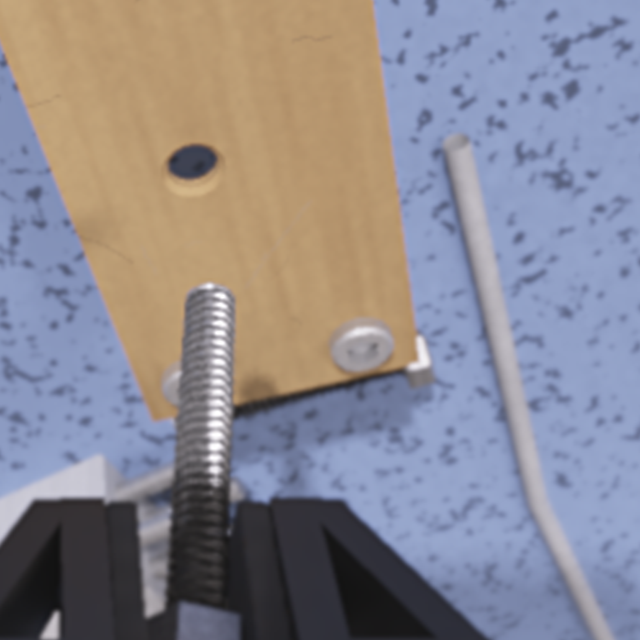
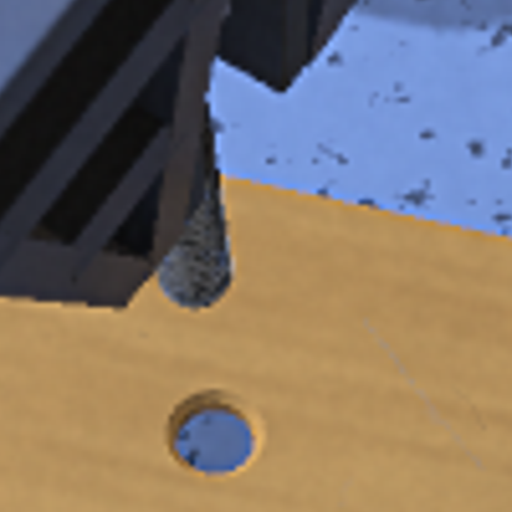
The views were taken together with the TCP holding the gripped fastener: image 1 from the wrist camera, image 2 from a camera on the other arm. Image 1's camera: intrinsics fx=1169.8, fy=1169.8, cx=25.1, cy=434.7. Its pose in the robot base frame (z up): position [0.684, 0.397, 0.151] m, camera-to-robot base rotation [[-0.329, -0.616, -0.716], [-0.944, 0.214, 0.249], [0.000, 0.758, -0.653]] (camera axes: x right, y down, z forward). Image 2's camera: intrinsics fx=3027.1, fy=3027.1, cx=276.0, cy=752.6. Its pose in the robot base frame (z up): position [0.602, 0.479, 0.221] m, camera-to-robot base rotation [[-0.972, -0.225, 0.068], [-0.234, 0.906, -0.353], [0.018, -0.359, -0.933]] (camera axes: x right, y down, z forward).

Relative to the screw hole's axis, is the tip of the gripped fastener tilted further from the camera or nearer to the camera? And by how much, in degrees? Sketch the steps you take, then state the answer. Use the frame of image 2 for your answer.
If it were straight, the gripped fastener would be seen about 30° from end-on
It's seen about 23° from end-on
Its rear end leans 30 - 23 = 7° nearer to the camera, so its tip points further from the camera
Answer: 7° further
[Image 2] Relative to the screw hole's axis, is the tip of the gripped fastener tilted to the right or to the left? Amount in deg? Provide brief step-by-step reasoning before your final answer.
Tip at (195, 275)
10 mm back along its center line: (181, 192)
If it were straight, that would be at (193, 170)
The difference has a component of 13.0 px to the left
At about 20.75 px/mm, that's 13.0 / 20.75 = 0.6 mm
Its rear end leans asin(0.6 / 10) = 3° that way, so its tip points to the right
Answer: 3° right
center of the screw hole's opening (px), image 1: (193, 170)
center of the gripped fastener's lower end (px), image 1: (210, 300)
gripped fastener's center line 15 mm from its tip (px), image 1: (203, 450)
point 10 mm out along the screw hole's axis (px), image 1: (205, 245)
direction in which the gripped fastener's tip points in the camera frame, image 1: [0.13, -0.76, 0.64]
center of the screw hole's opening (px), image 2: (215, 433)
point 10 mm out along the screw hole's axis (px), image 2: (215, 348)
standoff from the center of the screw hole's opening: 17.6 mm
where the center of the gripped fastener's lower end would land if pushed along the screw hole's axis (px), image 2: (197, 431)
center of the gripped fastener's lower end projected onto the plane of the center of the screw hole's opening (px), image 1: (189, 161)
